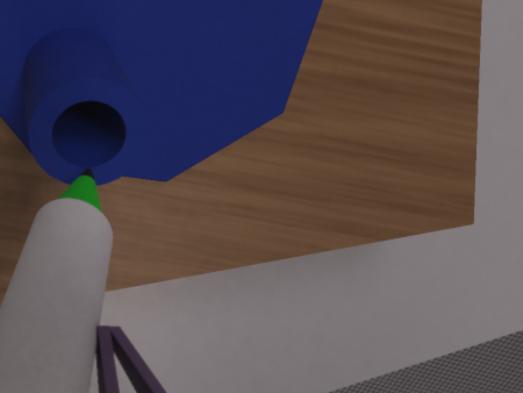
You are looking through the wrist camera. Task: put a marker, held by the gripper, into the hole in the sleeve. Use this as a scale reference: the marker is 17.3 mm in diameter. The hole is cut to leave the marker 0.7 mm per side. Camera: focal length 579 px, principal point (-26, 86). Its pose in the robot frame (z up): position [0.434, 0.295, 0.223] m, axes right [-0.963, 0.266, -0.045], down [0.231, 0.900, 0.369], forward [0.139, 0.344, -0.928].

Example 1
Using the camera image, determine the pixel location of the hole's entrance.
(88, 134)
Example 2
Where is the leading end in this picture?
(88, 171)
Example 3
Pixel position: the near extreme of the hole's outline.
(79, 102)
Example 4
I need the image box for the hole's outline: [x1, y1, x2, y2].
[51, 101, 126, 166]
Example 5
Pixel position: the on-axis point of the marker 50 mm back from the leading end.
(53, 302)
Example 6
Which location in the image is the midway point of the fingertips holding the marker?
(35, 328)
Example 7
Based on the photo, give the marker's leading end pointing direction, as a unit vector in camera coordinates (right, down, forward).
[0.30, -0.35, 0.89]
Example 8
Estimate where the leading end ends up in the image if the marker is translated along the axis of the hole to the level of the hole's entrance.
(88, 170)
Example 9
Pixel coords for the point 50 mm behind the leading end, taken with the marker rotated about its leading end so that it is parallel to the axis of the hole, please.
(127, 312)
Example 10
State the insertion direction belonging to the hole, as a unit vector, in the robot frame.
[0.00, 0.00, -1.00]
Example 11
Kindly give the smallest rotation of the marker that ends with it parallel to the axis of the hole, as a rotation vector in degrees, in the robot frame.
[-4, -15, 0]
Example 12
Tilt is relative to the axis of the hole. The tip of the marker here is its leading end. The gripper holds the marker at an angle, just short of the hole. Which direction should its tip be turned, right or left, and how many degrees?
Left, 14 degrees
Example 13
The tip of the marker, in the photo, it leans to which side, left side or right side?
right
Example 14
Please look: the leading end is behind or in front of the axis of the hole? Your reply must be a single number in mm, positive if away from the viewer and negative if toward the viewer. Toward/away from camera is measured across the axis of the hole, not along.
10.0
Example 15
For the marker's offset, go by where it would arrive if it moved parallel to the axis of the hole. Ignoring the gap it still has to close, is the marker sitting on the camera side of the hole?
No
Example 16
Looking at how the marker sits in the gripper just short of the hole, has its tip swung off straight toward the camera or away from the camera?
Its tip has swung 5° away from the camera.
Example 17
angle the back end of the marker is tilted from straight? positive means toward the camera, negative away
+5°
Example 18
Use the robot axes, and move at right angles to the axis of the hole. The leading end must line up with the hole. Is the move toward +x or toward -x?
-x
